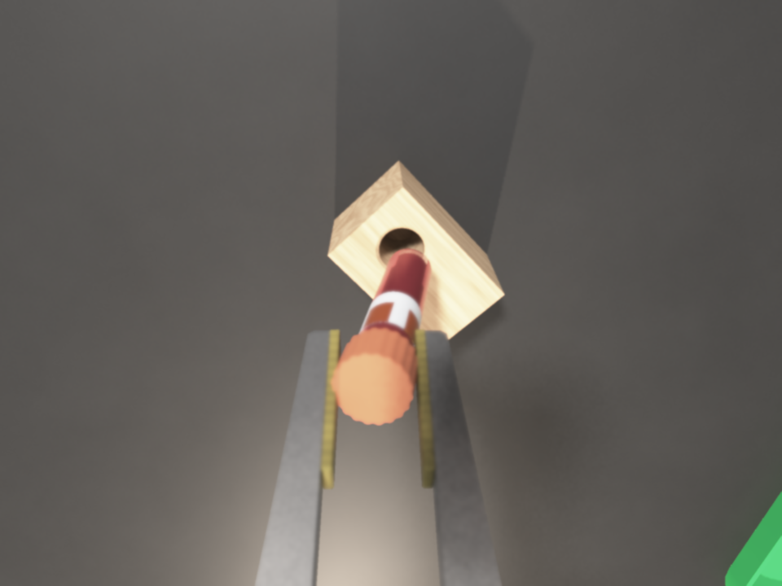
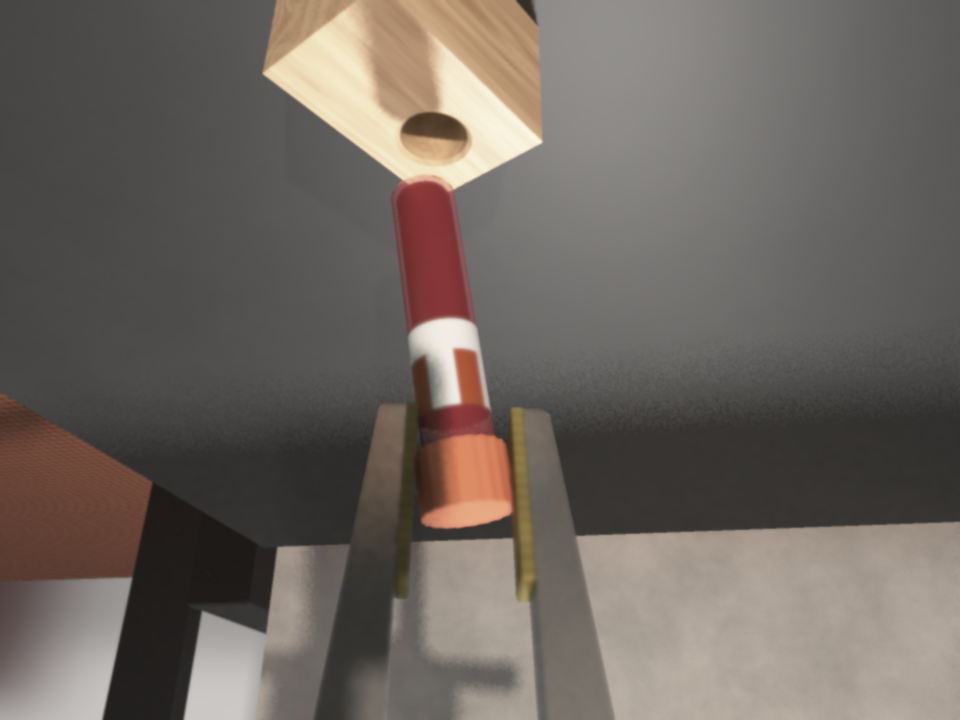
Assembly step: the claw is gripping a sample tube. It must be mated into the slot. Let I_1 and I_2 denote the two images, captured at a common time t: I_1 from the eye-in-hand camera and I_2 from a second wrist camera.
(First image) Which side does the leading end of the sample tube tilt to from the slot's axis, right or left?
Right
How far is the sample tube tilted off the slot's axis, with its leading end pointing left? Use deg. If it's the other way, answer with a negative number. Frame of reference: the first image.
-9
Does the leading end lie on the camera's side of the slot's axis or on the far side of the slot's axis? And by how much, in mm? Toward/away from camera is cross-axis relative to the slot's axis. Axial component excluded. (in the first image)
Far side, 0.3 mm
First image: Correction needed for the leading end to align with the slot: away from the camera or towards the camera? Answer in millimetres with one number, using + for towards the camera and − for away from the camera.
0.3
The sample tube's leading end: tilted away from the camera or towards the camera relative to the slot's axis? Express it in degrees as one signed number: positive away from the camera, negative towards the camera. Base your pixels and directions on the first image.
2
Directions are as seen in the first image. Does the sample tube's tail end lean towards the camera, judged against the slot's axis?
Yes
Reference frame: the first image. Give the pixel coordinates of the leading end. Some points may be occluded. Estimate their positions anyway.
(409, 268)
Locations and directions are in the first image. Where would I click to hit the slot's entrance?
(401, 250)
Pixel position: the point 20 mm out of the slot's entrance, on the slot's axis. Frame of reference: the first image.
(404, 275)
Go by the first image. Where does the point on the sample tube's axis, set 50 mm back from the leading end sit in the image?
(384, 349)
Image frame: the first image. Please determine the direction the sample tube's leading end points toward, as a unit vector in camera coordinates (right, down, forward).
[0.14, -0.39, 0.91]
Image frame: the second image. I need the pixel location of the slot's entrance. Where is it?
(433, 140)
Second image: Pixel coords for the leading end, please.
(422, 193)
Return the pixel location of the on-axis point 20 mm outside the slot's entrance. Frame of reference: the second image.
(429, 215)
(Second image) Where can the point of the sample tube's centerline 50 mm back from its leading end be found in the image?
(455, 420)
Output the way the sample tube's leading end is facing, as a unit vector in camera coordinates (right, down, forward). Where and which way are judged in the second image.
[-0.15, -0.89, 0.42]
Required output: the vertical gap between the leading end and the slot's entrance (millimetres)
14.4 mm
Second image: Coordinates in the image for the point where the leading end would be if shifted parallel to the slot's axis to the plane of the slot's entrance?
(425, 139)
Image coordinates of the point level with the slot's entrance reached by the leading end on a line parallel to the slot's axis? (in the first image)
(407, 251)
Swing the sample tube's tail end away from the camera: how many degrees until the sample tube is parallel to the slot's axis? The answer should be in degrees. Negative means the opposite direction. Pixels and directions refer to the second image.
-1
